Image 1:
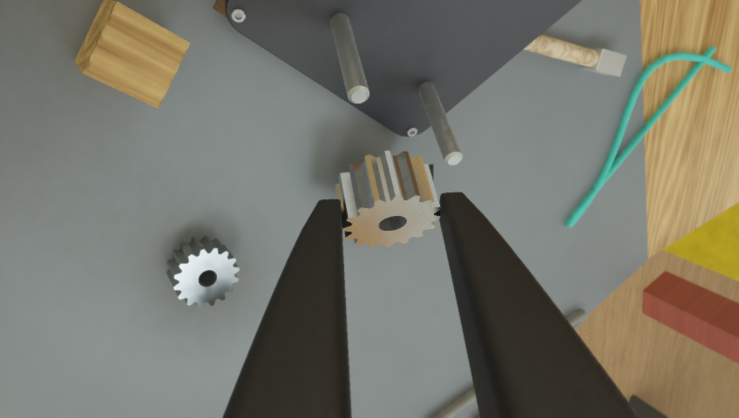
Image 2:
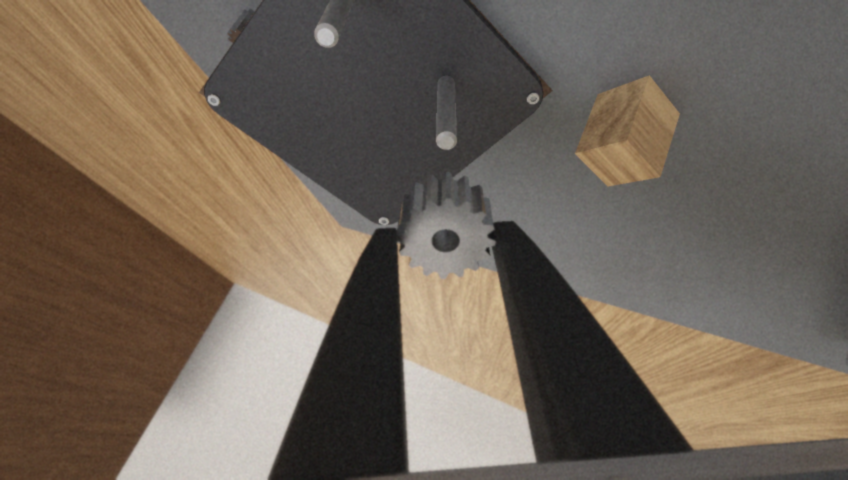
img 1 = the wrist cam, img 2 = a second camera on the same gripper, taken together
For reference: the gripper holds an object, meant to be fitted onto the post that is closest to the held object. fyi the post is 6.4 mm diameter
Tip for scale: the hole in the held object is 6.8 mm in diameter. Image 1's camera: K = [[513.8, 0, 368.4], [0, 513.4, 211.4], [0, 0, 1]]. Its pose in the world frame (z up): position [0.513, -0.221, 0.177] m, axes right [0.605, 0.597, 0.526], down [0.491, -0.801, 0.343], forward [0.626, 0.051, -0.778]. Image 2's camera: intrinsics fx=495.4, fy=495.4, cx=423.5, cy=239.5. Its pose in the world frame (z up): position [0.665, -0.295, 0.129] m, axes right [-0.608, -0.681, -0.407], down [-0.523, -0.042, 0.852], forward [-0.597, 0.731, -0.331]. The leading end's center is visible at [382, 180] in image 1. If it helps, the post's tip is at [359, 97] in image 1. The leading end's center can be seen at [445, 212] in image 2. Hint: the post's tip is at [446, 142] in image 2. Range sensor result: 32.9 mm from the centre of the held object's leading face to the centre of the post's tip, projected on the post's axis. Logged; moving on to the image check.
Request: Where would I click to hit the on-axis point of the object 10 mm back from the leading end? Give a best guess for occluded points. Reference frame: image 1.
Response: [390, 215]
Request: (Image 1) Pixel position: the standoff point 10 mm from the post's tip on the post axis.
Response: [365, 120]
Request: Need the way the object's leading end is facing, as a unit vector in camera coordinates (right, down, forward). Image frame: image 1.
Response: [-0.18, -0.84, 0.51]
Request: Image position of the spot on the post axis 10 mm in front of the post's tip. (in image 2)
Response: [446, 161]
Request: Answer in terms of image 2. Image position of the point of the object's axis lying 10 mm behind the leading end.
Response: [445, 235]
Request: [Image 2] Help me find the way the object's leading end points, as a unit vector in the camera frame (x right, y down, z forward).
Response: [0.03, -0.58, 0.81]
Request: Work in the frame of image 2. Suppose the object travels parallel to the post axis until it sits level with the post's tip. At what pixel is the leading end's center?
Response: [445, 143]
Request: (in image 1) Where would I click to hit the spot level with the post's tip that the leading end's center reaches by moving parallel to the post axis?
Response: [360, 95]
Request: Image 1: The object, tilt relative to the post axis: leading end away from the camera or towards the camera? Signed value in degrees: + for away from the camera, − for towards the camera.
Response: -7
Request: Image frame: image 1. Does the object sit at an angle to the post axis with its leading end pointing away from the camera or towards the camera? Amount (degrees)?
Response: Towards, 7°
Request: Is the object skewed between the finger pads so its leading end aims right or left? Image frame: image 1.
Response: Left
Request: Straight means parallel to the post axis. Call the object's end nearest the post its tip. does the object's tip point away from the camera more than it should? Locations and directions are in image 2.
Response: yes
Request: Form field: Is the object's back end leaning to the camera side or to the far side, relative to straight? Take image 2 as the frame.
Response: The back end leans 7° to the camera side.
